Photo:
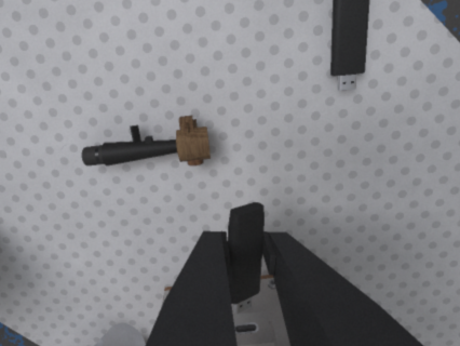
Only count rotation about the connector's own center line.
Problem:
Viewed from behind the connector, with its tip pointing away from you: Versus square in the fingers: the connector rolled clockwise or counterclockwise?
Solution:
Counterclockwise
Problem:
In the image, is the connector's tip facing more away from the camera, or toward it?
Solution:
Away
